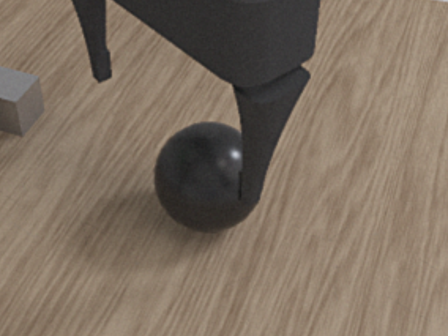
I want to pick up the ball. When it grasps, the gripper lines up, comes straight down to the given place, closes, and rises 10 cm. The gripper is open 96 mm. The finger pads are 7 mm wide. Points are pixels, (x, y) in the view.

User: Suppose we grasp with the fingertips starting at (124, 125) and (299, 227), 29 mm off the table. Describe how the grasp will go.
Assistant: It's held firmly, and lifts cleanly.
